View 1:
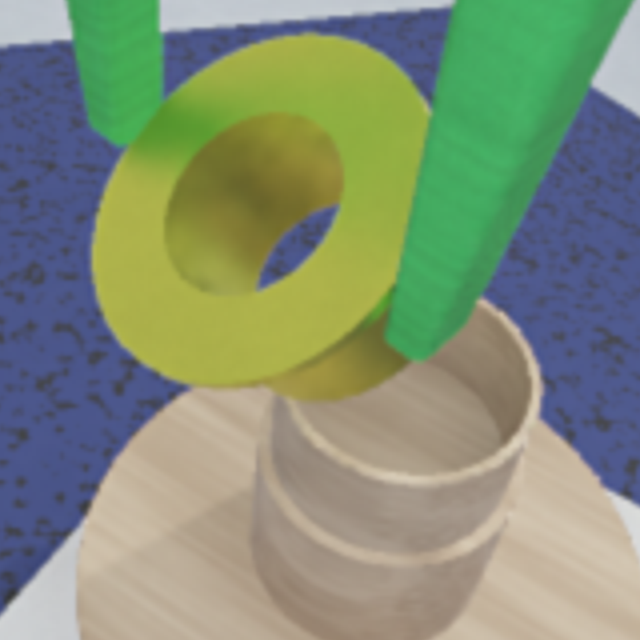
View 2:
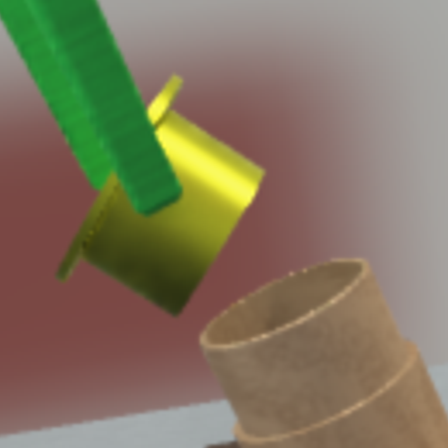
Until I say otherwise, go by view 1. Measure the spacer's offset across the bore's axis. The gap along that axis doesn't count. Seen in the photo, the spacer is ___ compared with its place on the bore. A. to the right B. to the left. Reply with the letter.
B

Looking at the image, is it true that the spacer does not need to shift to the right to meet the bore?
No

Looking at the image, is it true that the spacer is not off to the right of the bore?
Yes

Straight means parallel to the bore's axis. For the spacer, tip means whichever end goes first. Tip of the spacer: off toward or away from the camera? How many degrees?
Away, 20°

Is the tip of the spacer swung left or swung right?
It's swung right.

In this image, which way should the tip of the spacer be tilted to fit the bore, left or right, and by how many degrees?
Left, 27 degrees

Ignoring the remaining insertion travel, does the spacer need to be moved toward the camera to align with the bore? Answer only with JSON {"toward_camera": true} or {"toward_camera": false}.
{"toward_camera": true}

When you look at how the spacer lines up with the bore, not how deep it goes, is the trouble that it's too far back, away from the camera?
Yes

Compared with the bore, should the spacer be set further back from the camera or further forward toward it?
Further forward
